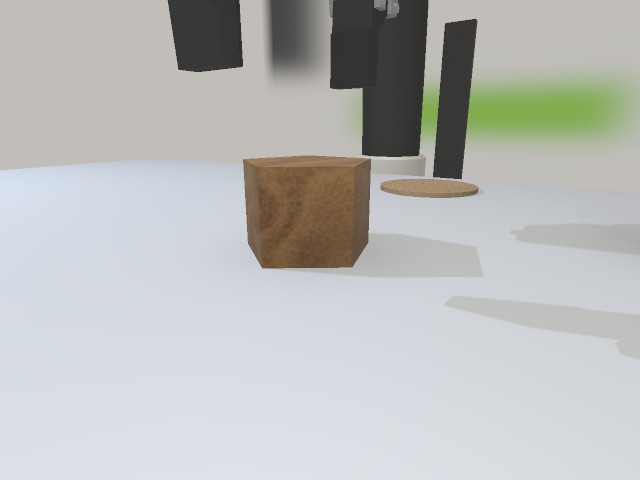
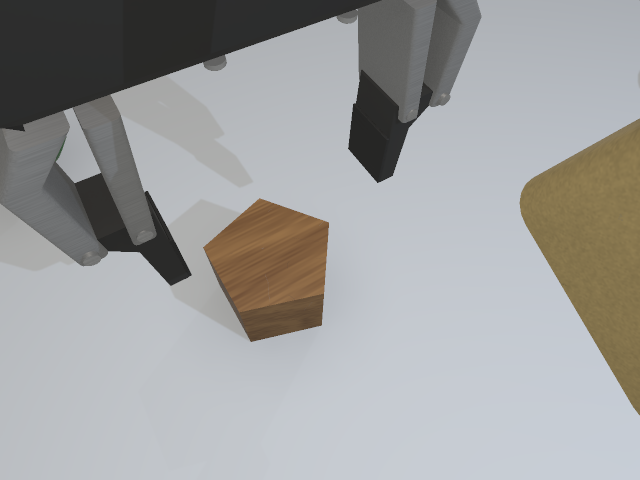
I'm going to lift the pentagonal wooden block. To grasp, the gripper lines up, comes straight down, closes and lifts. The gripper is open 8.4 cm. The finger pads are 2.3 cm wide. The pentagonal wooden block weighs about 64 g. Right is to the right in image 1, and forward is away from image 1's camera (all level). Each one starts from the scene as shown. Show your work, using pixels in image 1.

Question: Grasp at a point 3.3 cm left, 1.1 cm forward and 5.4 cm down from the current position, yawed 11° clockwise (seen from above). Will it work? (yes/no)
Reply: Open fingertips: [145, 214] and [297, 191]
Their height above the table: 2.3 cm
Way in: a finger hits the pentagonal wooden block at [310, 156].
Answer: no

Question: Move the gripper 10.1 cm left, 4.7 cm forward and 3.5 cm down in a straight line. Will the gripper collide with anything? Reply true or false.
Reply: Path of the gripper's tip: [296, 80] to [123, 155]
Height above the table: 7.6 cm to 4.2 cm
Nothing is in the way.
Answer: false

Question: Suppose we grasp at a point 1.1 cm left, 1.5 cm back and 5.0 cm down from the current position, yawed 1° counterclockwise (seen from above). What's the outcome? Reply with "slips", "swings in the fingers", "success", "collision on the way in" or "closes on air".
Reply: Open fingertips: [188, 224] and [325, 190]
Their height above the table: 2.6 cm
Way in: a finger hits the pentagonal wooden block at [307, 158].
Answer: collision on the way in
